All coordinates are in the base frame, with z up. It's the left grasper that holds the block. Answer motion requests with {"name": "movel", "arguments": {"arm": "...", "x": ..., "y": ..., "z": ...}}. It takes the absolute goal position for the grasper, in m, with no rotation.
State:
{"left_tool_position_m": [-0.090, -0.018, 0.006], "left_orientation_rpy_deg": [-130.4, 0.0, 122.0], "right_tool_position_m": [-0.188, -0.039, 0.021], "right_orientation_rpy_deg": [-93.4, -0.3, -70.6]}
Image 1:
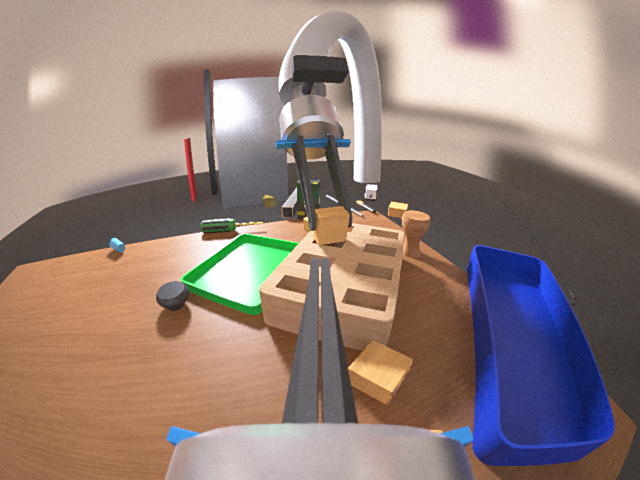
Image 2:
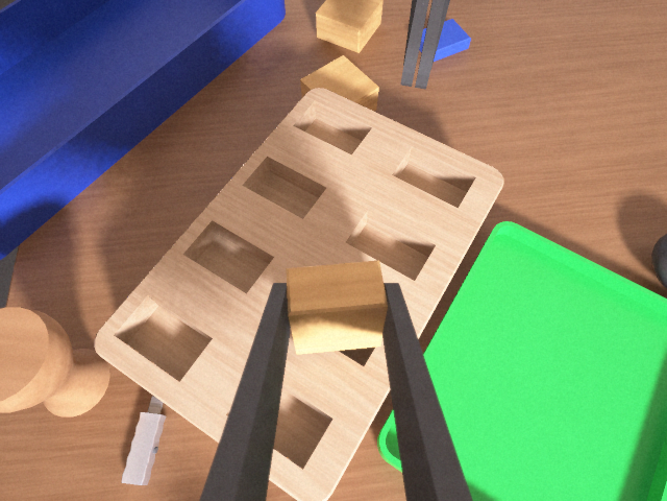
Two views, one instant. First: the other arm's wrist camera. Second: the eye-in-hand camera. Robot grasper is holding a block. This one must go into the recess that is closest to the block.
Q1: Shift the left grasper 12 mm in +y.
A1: {"name": "movel", "arguments": {"arm": "left", "x": -0.090, "y": -0.006, "z": 0.006}}
